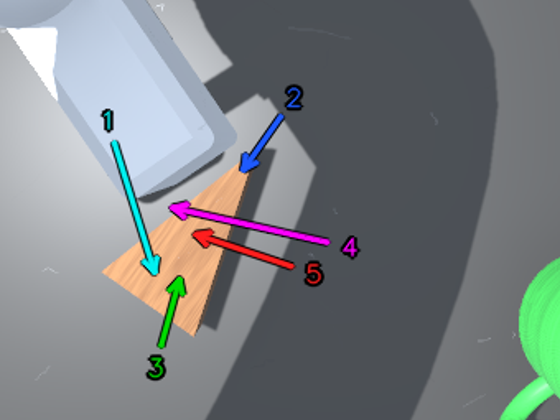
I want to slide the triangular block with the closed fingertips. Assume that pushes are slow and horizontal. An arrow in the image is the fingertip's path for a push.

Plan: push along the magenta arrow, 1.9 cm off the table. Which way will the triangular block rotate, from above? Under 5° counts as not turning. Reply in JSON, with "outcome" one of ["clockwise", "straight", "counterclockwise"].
{"outcome": "counterclockwise"}
